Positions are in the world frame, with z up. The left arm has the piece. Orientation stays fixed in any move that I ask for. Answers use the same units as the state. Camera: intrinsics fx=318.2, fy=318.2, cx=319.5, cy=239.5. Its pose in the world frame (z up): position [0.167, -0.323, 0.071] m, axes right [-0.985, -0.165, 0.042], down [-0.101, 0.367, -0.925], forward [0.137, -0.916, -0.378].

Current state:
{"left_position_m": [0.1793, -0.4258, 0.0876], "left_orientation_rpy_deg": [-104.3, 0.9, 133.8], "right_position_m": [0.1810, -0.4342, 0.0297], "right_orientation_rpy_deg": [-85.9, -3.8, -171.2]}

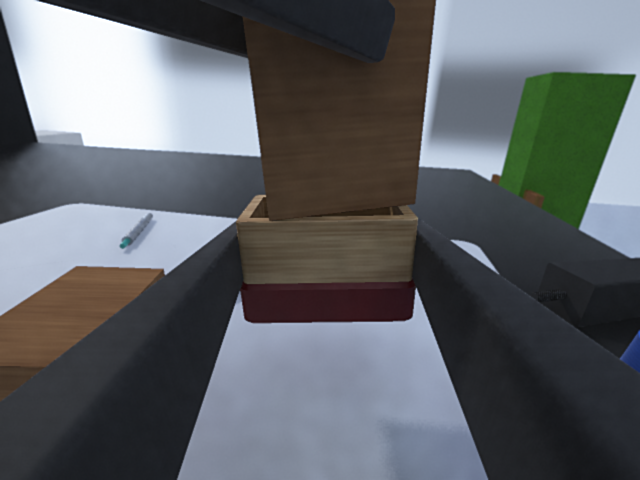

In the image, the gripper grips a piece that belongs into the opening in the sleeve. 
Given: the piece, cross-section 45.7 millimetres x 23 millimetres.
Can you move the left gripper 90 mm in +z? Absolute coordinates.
[0.1793, -0.4258, 0.1776]
